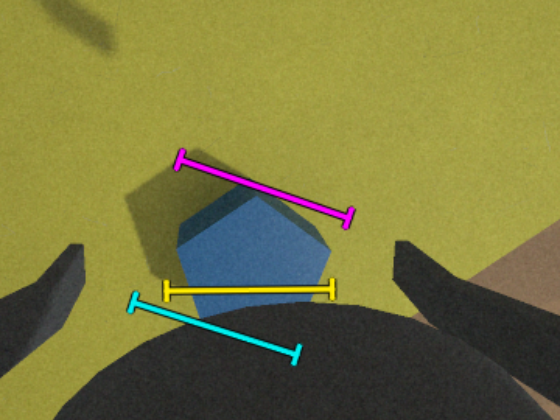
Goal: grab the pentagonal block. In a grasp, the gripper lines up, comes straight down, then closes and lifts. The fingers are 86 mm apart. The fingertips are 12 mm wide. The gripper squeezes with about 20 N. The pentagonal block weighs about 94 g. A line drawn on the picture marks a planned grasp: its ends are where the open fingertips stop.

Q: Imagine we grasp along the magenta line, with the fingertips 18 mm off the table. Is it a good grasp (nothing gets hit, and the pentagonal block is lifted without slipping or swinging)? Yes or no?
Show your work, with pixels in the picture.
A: Open fingertips: (179, 159) and (348, 218)
Way in: clear.
The fingers overlap it by 14 mm from their tips.
They meet a corner or a slope.
That's too steep for friction to hold.
Answer: No
